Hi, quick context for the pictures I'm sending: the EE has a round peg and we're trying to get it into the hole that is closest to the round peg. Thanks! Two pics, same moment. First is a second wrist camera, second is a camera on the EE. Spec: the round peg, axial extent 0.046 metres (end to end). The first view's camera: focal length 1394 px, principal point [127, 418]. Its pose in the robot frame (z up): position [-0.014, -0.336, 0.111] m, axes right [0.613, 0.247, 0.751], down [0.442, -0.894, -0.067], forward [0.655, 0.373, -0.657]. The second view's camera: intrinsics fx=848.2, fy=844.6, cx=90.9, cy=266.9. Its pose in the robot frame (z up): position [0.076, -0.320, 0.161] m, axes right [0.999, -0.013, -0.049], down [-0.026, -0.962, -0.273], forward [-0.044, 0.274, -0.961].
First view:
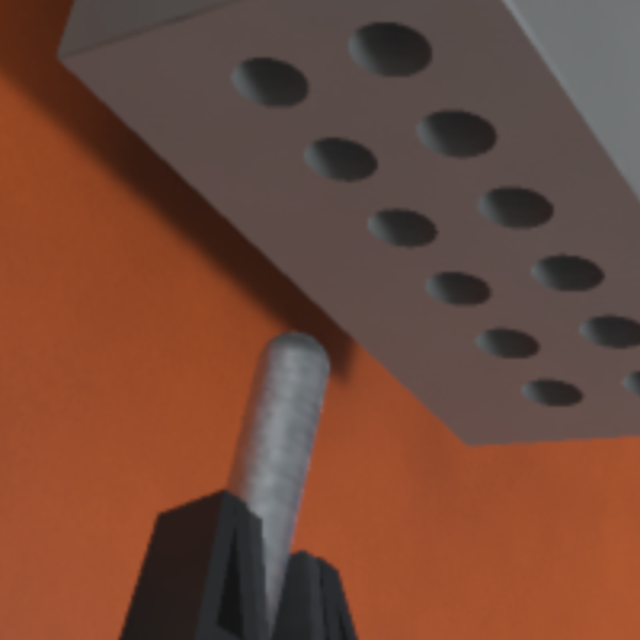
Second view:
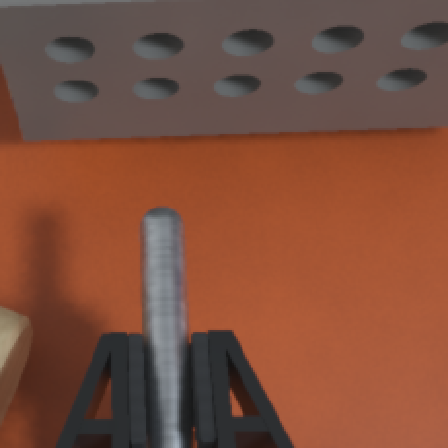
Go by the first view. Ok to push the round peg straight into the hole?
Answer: Yes. It's lined up and straight, so push it straight in.
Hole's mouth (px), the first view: [340, 160]
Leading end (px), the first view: [299, 337]
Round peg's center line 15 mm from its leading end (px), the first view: [267, 477]
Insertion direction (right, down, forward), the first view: [0.25, -0.89, 0.37]
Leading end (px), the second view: [161, 207]
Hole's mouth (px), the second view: [156, 88]
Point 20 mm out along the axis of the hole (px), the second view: [160, 203]
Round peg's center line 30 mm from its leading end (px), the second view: [168, 398]
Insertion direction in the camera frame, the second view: [-0.01, -0.96, 0.27]
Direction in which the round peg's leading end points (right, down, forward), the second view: [-0.01, -0.96, 0.27]
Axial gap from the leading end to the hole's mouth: 20.8 mm
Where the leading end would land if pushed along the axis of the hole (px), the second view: [156, 88]
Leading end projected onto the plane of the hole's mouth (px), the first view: [340, 160]
